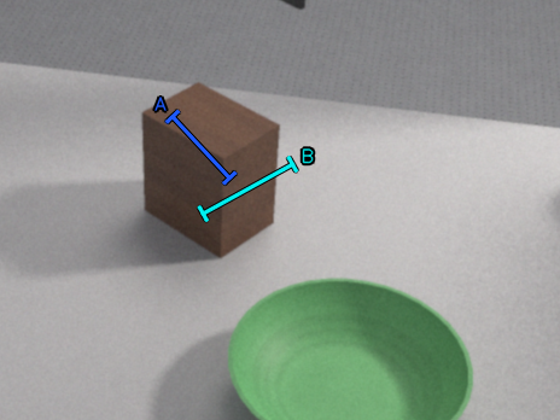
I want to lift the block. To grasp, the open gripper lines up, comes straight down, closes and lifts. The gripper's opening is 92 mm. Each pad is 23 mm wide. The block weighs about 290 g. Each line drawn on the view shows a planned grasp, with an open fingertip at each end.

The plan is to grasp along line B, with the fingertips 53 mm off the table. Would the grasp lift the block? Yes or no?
Yes
